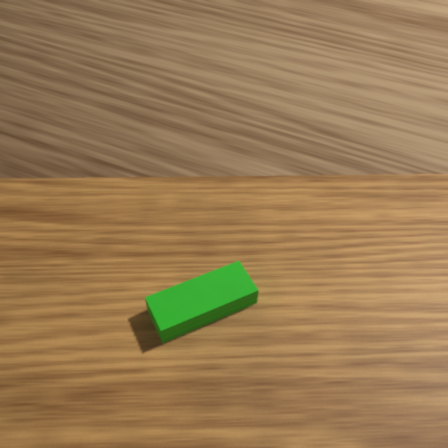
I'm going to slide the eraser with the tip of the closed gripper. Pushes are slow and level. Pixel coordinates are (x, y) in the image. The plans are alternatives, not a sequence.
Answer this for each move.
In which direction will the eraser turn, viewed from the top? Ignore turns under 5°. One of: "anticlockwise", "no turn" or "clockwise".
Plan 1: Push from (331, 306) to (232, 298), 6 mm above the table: anticlockwise
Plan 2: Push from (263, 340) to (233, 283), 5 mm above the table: anticlockwise
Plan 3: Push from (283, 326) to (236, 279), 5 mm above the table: anticlockwise
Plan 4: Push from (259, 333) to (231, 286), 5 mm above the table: anticlockwise
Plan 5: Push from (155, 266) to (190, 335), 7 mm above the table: anticlockwise
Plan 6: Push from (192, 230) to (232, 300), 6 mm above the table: clockwise
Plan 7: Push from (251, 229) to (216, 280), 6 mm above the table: clockwise
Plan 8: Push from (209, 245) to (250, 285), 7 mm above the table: clockwise
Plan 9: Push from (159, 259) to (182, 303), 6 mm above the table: anticlockwise
